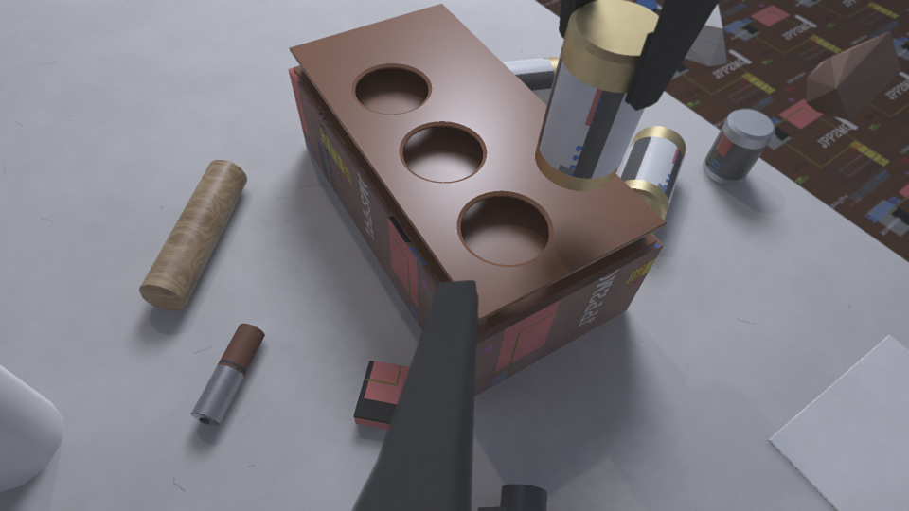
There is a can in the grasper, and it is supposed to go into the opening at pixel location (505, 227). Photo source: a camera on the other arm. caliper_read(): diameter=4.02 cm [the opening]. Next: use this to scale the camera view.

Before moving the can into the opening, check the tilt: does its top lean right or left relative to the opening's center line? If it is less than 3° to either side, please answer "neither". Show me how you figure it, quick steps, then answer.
Leading end at (574, 163)
50 mm back along its center line: (609, 63)
If it were straight, that would be at (604, 61)
The difference has a component of 4.5 px right
At about 2.9 px/mm, that's 4.5 / 2.9 = 1.6 mm
Its top leans asin(1.6 / 50) = 2° that way, so its leading end points left
Answer: neither
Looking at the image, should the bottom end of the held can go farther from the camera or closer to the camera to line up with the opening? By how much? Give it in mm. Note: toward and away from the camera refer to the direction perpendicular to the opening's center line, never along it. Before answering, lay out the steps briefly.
Leading end at (574, 163), opening at (505, 227)
Gap along the axis ≈ 28.8 mm
Pushed straight in, it lands at (561, 207)
Its miss has a component of 31.4 px farther from the camera
Scale that way ≈ 1.66 px/mm
Offset = 31.4 / 1.66 = 18.9 mm
Answer: closer, 18.9 mm
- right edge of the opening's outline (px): (549, 237)
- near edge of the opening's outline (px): (495, 262)
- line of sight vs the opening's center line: 39°
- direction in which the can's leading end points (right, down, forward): [-0.06, 0.56, 0.82]
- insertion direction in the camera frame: [-0.04, 0.58, 0.81]
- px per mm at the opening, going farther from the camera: 1.7
